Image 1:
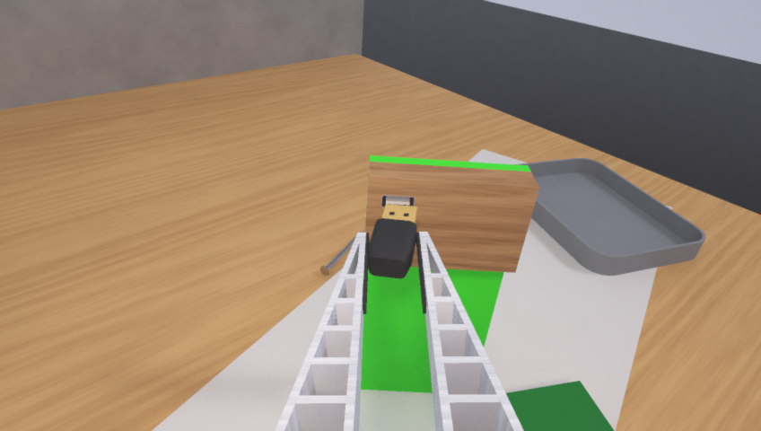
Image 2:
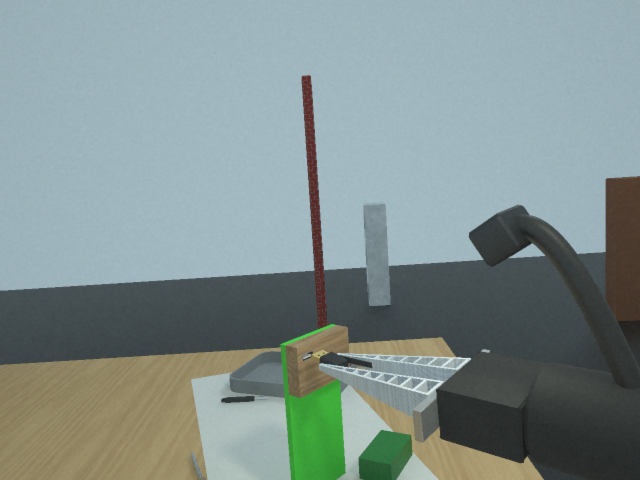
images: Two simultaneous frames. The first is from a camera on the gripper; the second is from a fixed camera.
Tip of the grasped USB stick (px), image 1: (401,209)
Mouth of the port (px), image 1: (398,202)
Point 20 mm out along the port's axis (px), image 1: (399,230)
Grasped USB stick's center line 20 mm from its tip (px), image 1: (392,244)
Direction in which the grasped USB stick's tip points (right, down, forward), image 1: [0.19, -0.62, 0.76]
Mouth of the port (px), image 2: (307,355)
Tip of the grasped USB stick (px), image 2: (317,354)
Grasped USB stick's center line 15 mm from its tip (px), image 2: (328,360)
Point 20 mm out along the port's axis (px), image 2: (325,360)
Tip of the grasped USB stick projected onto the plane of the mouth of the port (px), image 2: (308,352)
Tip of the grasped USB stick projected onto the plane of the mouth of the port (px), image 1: (400,196)
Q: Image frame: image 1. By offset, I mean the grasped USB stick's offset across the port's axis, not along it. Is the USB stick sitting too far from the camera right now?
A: No
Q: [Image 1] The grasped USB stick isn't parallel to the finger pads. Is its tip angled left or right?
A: Right
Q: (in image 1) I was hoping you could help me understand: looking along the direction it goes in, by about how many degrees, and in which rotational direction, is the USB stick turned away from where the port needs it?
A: 5° counterclockwise
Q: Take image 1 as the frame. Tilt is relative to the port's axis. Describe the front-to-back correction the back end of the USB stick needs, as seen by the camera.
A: Leaning toward the camera
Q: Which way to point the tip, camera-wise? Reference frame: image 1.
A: Away from the camera.
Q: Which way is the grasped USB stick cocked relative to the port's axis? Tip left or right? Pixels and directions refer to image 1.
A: Right
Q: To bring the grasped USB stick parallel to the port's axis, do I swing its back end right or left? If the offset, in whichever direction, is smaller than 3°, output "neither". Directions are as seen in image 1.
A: Right
